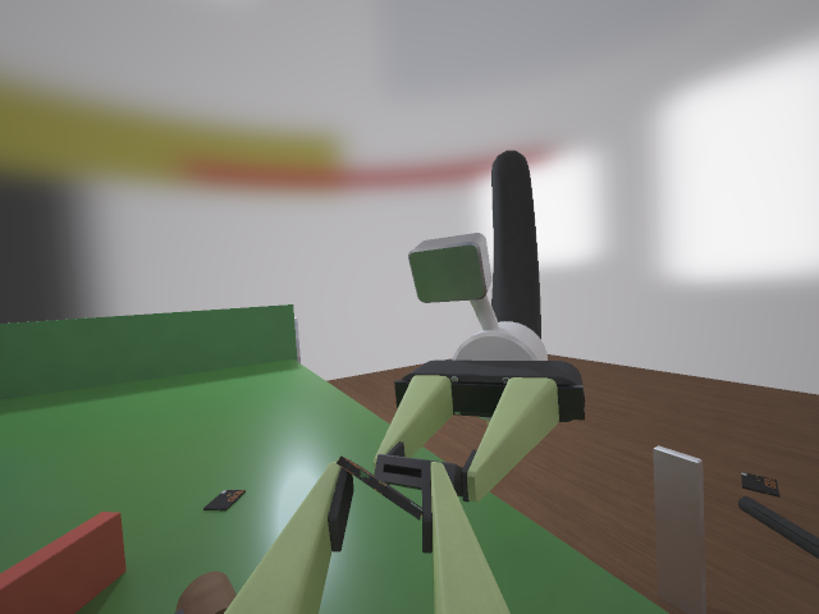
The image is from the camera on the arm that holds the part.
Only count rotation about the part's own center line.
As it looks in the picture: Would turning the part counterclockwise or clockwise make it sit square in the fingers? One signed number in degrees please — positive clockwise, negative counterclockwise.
-30
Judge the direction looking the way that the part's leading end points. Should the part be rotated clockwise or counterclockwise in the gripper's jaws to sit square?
counterclockwise
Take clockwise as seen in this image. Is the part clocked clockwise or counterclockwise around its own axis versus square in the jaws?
clockwise
